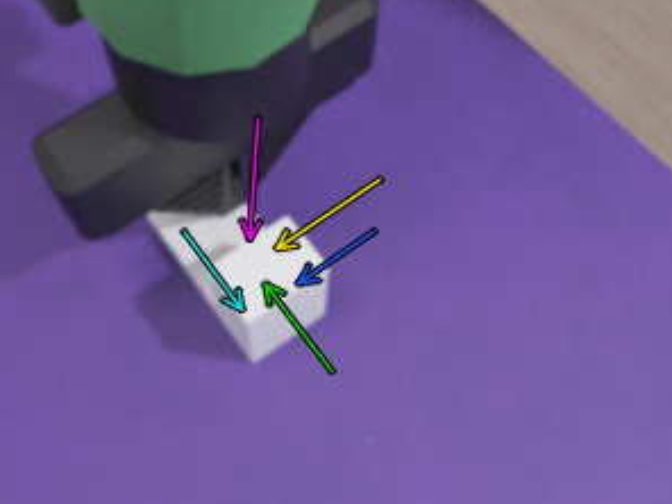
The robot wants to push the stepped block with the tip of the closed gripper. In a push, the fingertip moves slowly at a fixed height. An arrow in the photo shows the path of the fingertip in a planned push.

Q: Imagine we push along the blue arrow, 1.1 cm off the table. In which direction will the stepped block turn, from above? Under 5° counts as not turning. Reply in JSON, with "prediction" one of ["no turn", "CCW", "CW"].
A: {"prediction": "CW"}

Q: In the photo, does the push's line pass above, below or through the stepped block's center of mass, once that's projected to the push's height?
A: Below it

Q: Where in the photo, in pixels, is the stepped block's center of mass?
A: [252, 275]

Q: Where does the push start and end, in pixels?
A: From [374, 231] to [298, 283]
